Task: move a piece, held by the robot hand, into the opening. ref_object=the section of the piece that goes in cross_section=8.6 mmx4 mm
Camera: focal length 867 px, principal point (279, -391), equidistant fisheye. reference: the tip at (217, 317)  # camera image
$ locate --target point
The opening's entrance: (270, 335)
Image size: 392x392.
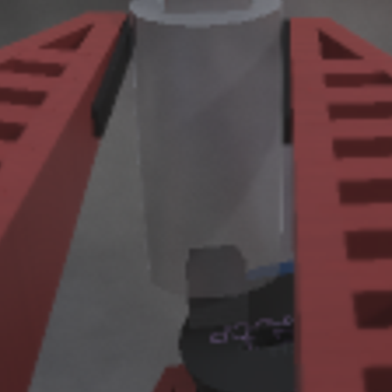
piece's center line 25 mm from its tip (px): (211, 196)
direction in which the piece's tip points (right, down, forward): [0.00, 1.00, -0.03]
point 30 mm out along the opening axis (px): (210, 190)
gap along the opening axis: 3.2 mm
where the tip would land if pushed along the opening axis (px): (223, 331)

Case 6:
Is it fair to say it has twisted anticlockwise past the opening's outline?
Yes

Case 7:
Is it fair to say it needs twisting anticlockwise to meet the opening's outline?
No

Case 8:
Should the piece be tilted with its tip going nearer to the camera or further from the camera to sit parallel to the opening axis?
nearer

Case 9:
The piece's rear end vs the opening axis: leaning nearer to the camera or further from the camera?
nearer

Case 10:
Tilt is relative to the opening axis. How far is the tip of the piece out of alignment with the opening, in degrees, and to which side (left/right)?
14.3 degrees, left

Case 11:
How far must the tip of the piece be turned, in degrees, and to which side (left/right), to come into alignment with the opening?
14.3 degrees, right

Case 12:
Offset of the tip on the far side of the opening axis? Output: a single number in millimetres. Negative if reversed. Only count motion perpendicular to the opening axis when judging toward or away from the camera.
4.6
